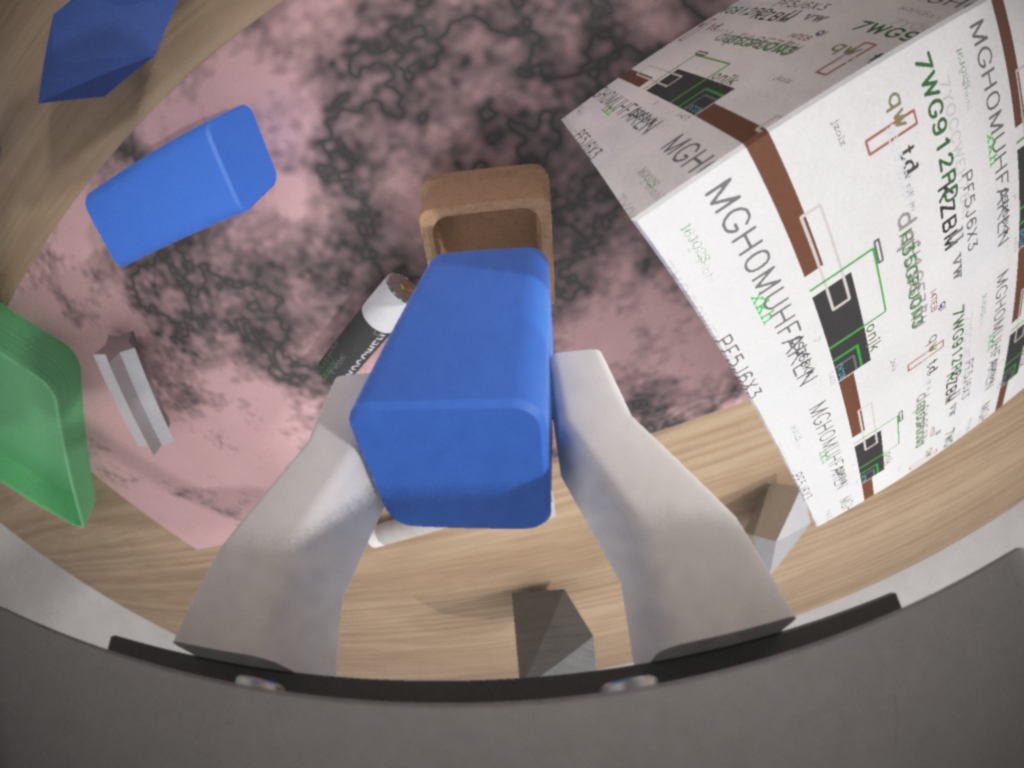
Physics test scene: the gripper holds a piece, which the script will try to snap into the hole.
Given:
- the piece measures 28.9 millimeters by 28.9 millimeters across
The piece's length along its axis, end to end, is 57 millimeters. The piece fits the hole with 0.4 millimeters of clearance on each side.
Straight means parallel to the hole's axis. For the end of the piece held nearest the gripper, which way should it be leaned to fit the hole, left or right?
right

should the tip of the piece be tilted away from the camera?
no

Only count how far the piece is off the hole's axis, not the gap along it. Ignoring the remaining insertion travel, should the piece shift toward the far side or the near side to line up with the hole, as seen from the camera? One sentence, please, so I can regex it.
It should shift toward the near side.

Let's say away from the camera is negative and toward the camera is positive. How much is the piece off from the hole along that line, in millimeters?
-1 mm
